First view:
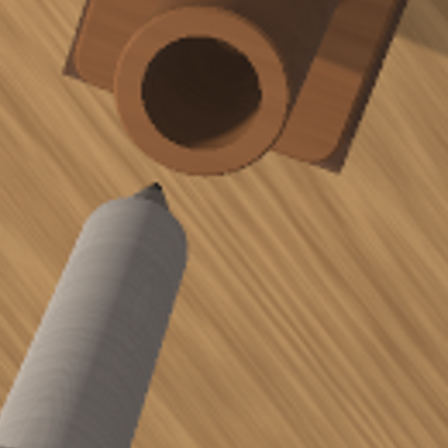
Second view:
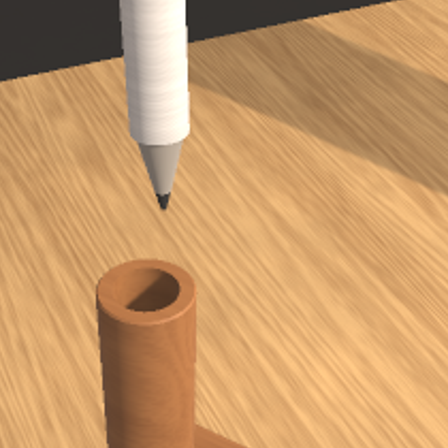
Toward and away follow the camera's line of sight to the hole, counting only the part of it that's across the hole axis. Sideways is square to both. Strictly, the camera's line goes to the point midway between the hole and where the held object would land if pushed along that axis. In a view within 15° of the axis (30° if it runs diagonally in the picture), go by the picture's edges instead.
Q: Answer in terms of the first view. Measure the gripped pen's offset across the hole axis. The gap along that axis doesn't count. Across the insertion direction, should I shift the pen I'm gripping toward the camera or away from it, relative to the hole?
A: I should shift it toward the camera.
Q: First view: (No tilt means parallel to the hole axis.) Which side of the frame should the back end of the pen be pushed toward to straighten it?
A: Left
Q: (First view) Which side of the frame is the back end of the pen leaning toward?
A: Right
